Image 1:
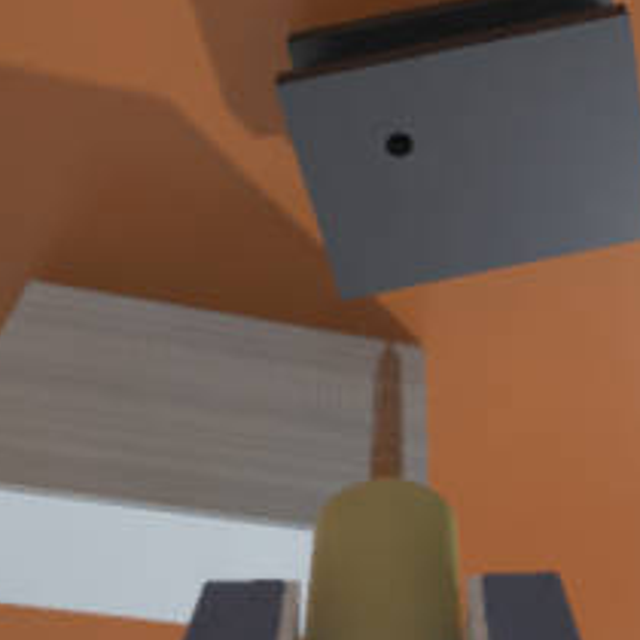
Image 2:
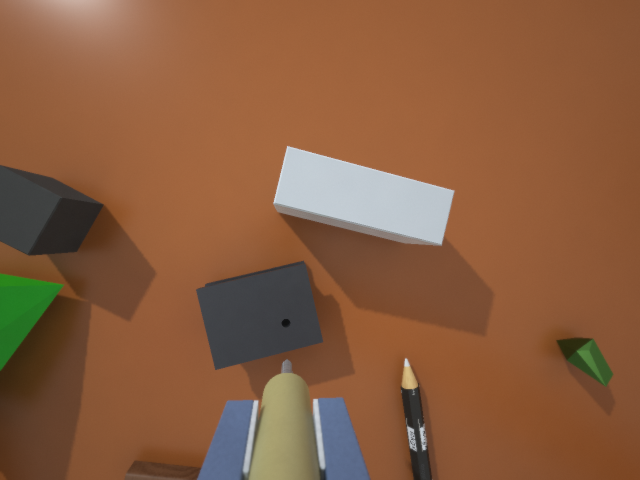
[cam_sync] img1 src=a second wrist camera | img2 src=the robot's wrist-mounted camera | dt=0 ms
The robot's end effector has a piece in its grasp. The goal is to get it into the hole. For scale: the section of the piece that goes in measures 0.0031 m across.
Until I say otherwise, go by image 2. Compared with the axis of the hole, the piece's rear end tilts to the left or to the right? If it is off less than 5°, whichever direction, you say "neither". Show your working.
Tip at (287, 359)
50 mm back along its center line: (284, 474)
If it were straight, that would be at (284, 474)
The difference has a component of 0.0 px to the right
At about 6.11 px/mm, that's 0.0 / 6.11 = 0.0 mm
Its rear end leans asin(0.0 / 50) = 0° that way
So: neither
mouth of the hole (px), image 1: (399, 145)
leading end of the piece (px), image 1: (389, 341)
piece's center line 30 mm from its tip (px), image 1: (384, 605)
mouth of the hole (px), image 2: (286, 323)
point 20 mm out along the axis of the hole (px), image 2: (285, 337)
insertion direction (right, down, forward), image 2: [-0.10, -0.01, 1.00]
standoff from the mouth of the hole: 42.6 mm
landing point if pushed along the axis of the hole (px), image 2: (287, 323)
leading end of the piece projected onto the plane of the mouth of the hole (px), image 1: (393, 143)
